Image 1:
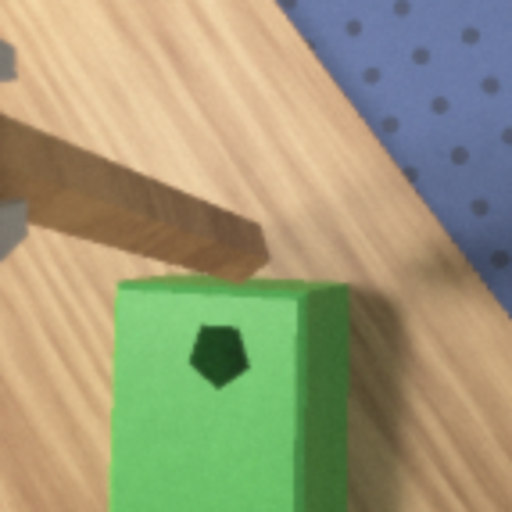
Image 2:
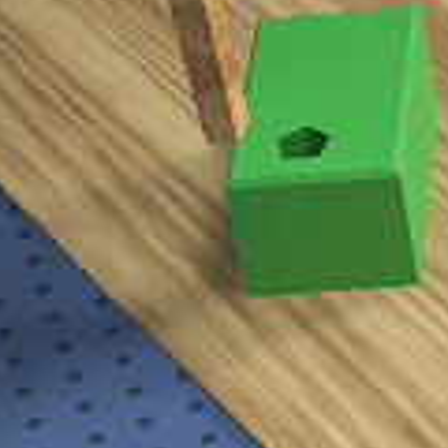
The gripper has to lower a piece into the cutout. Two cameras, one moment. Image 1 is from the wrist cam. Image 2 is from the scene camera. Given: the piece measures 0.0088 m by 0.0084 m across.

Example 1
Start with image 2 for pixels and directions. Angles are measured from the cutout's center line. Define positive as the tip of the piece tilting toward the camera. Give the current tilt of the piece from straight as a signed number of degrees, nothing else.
-9
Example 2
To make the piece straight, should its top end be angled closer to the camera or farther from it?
It should be angled farther from the camera.
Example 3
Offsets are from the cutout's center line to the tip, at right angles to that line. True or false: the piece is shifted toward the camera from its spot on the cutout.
True
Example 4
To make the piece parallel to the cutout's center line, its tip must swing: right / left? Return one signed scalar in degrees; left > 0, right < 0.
1
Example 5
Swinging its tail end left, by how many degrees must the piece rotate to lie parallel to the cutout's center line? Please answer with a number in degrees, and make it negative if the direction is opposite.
-1
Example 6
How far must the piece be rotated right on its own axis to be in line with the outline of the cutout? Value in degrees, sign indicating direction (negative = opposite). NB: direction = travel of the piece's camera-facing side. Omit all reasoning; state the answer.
-3
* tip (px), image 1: (241, 251)
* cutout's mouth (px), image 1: (219, 354)
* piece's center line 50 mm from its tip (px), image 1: (82, 194)
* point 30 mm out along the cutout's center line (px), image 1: (140, 379)
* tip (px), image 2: (224, 127)
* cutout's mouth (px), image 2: (303, 143)
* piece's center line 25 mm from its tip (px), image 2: (198, 25)
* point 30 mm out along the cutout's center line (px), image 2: (276, 10)
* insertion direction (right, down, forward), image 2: [0.10, 0.84, 0.53]
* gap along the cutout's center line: 17.5 mm
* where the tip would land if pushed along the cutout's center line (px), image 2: (241, 205)
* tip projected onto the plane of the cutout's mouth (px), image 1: (279, 247)
